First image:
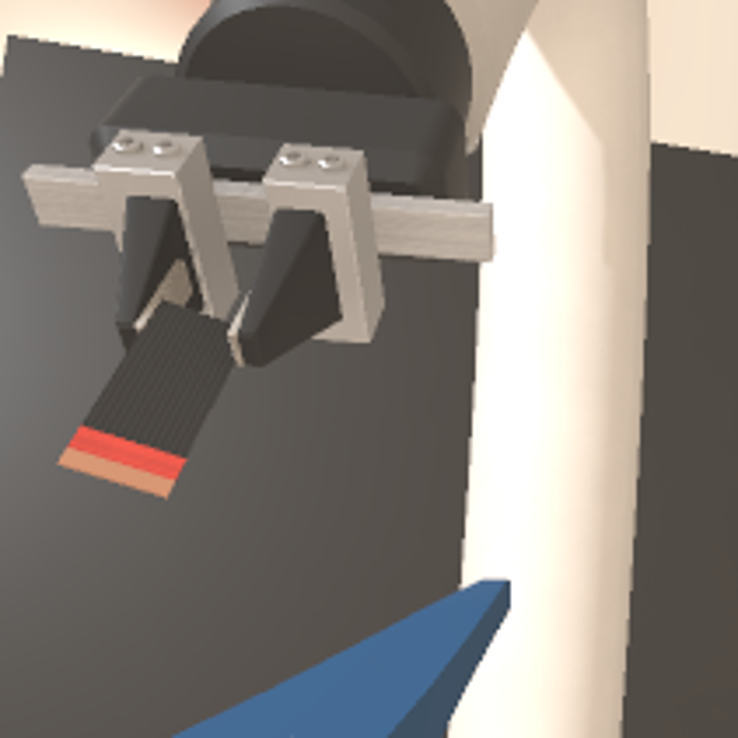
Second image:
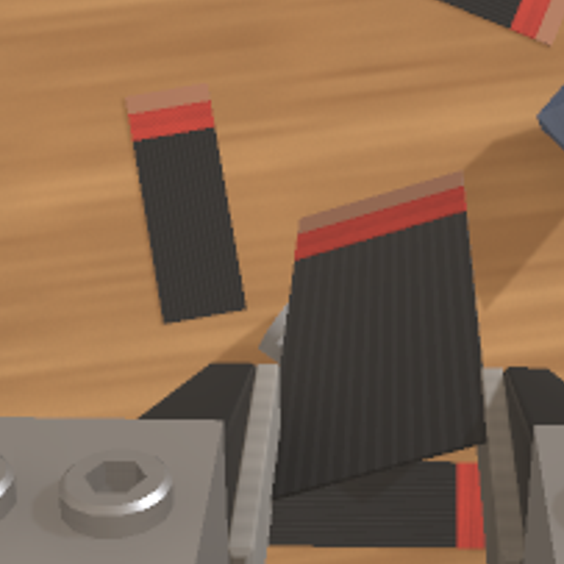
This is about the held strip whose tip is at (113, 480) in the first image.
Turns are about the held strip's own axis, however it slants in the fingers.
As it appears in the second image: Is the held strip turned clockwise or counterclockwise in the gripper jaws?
counterclockwise
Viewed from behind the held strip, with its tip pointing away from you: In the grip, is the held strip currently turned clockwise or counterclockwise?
counterclockwise
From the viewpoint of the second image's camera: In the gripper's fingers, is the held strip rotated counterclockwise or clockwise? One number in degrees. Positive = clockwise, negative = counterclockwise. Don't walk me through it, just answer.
-19.1
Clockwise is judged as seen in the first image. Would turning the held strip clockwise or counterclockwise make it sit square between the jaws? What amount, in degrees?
counterclockwise, 19.1 deg
